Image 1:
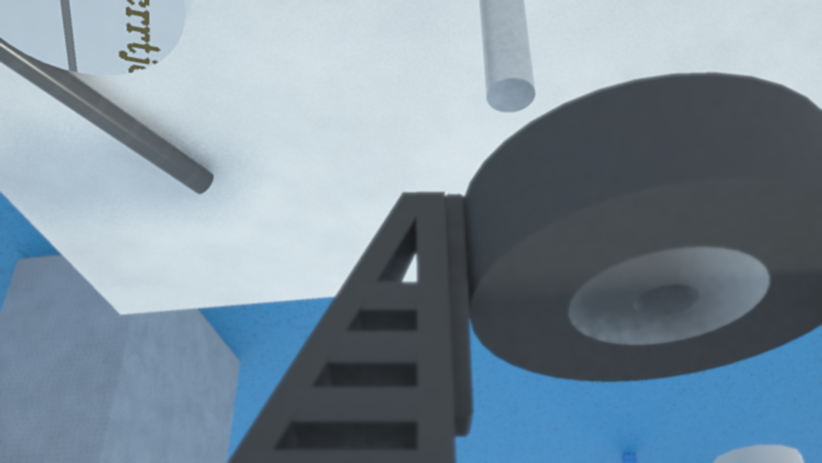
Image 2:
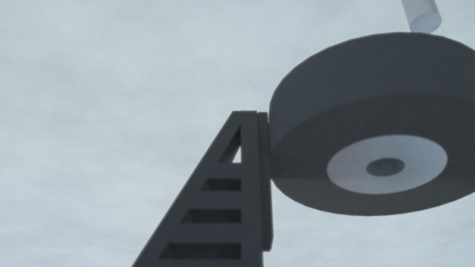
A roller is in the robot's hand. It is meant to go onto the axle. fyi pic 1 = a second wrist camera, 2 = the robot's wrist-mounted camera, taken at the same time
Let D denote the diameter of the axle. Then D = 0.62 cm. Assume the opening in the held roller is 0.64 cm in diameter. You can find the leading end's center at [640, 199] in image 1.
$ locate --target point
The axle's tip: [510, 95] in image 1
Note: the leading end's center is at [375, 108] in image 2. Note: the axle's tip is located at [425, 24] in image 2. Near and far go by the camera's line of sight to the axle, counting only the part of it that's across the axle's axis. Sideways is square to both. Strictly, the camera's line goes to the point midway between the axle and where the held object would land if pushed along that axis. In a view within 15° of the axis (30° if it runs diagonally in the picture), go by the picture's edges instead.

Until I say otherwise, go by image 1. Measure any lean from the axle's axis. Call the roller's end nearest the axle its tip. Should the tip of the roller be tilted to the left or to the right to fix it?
The tip should be tilted to the right.

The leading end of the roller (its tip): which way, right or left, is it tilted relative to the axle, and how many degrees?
Left, 2°

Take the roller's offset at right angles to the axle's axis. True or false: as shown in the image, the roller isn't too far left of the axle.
True

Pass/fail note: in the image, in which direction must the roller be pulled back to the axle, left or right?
Left

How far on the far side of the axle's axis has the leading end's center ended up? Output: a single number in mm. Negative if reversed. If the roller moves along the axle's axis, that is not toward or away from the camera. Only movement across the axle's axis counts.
-0.1

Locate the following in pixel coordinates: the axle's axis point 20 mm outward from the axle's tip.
[523, 225]

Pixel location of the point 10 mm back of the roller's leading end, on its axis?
[660, 278]

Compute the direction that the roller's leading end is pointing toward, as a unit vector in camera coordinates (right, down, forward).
[-0.04, -0.82, 0.57]

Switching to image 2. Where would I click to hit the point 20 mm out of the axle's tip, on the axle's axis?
[451, 101]

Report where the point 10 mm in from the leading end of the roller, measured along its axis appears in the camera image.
[383, 154]

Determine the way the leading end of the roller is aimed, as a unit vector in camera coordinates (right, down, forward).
[0.04, -0.82, 0.57]

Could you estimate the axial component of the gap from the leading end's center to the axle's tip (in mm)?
19.0 mm

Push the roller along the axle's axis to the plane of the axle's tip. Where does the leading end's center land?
[360, 36]

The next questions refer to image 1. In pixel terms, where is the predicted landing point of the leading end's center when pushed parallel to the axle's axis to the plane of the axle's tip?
[615, 75]

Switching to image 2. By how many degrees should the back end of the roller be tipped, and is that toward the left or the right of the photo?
2°, toward the right.

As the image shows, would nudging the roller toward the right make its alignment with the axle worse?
No

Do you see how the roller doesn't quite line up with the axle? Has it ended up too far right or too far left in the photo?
It's ended up too far left.
